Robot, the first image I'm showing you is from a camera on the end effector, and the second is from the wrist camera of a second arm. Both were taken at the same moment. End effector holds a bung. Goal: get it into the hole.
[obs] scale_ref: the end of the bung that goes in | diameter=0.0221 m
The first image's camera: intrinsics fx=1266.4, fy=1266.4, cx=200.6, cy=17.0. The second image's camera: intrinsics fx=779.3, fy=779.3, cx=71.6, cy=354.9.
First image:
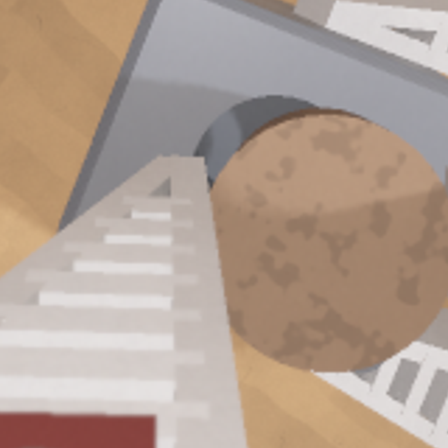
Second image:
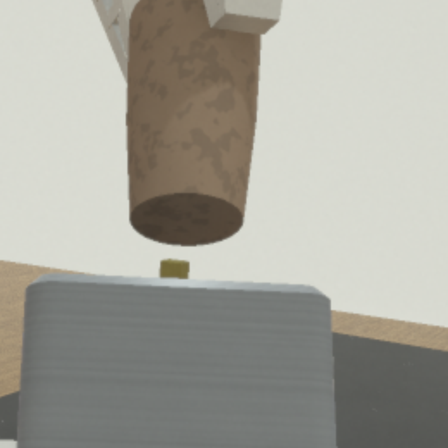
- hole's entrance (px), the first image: [275, 180]
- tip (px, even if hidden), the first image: [315, 187]
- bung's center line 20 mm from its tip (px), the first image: [321, 212]
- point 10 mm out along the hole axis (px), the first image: [278, 195]
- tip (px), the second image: [185, 221]
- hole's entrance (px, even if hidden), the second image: [159, 322]
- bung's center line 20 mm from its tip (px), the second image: [190, 116]
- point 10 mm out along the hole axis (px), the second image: [160, 264]
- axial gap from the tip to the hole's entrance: 16.5 mm
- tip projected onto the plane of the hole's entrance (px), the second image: [185, 318]
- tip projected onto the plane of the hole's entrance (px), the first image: [305, 162]
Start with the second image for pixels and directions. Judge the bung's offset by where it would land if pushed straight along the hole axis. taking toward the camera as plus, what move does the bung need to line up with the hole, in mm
-2.3 mm
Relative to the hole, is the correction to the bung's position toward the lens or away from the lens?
Away from the lens
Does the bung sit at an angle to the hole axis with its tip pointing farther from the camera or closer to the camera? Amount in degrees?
4.6° closer
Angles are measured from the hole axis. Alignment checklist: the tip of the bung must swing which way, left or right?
right
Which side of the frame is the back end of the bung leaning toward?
Right
